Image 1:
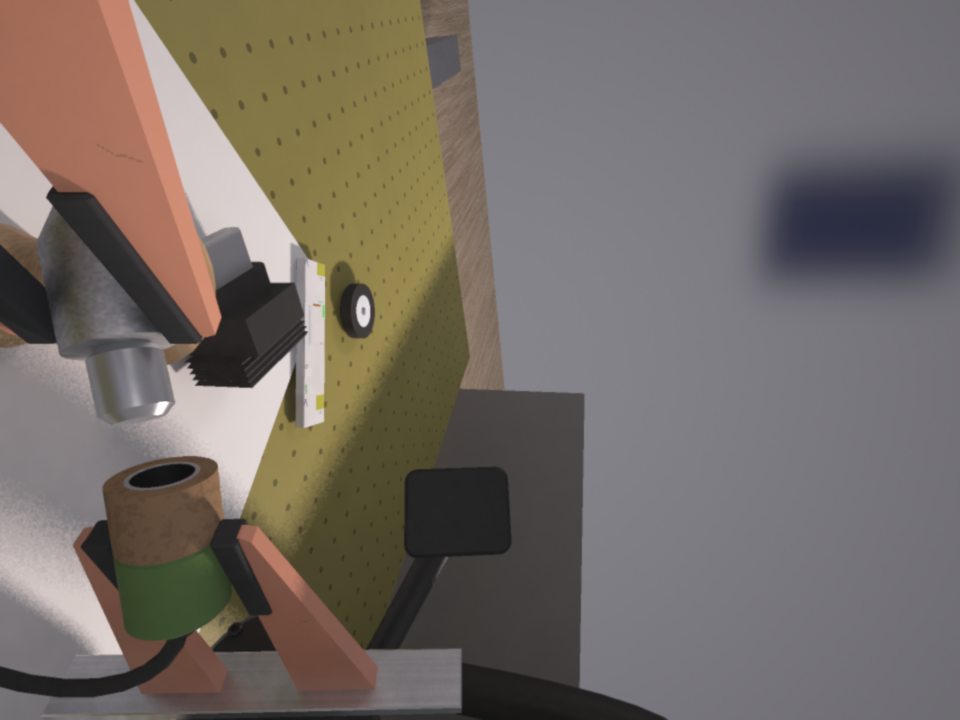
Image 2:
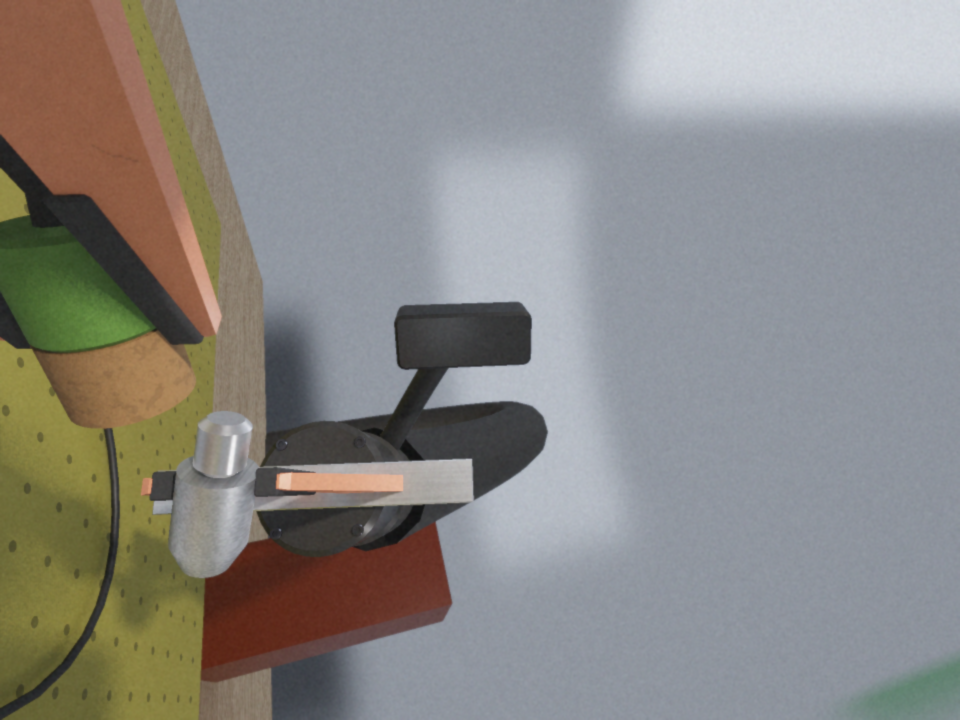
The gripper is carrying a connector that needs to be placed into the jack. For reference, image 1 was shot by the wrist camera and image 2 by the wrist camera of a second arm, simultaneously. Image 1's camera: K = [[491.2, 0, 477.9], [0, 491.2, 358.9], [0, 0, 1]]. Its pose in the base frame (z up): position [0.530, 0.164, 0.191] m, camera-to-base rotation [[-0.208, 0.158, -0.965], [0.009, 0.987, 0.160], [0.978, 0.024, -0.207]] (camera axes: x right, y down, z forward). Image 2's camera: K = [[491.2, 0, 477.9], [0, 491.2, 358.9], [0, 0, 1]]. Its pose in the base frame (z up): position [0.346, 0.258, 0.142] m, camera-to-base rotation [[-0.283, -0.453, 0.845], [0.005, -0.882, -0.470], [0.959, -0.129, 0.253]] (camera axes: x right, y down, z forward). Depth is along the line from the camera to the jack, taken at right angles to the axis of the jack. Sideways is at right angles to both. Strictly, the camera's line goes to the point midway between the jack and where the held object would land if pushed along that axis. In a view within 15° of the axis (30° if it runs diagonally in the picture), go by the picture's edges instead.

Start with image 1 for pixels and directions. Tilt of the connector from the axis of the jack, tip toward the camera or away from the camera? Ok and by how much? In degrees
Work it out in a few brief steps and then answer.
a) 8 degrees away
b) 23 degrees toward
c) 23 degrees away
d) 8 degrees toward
If it were straight, the connector would be seen about 74° from end-on
It's seen about 97° from end-on
Its back end leans 97 - 74 = 23° away from the camera, so its tip points toward the camera
So: b
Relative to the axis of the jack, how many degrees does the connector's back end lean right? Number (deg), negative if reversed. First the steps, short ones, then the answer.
Tip at [139, 420]
20 mm back along its center line: [116, 316]
If it were straight, that would be at [124, 311]
The difference has a component of 9.4 px left
At about 6.8 px/mm, that's 9.4 / 6.8 = 1.4 mm
Its back end leans asin(1.4 / 20) = 4° that way, so its tip points right
So: -4
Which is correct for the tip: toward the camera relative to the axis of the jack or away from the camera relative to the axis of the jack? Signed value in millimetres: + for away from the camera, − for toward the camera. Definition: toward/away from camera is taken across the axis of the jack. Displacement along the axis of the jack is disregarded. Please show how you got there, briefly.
Image 1: tip at [139, 420], jack at [163, 475]
Image 2: tip at [226, 418], jack at [135, 394]
Let g be the gap along the axis, d the offset away from image 1's camera, and s the offset to the right in image 1
s ≈ -2.6 mm
In image 1 it looks 10.7 mm out along the axis: 0.93 g + 0.36 d = 10.7
In image 2 it looks 15.0 mm across the axis (right is positive): -0.95 d + 0.33 s = 15.0
Solving: g = 18.0 mm, d = -16.7 mm
So: -16.7
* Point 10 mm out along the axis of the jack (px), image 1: [157, 432]
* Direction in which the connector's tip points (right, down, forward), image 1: [0.27, 0.96, -0.07]
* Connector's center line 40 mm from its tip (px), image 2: [206, 558]
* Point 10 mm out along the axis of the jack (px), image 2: [152, 433]
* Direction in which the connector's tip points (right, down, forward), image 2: [0.24, -0.94, -0.22]
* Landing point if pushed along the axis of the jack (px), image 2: [205, 354]
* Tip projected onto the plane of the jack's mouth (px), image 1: [152, 509]
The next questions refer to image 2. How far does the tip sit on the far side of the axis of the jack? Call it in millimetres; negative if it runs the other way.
8.9
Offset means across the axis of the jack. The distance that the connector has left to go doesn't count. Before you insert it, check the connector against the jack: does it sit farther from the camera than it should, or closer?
Farther
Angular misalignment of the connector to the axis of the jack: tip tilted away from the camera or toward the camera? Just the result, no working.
Away
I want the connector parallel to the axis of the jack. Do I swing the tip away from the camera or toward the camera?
Toward
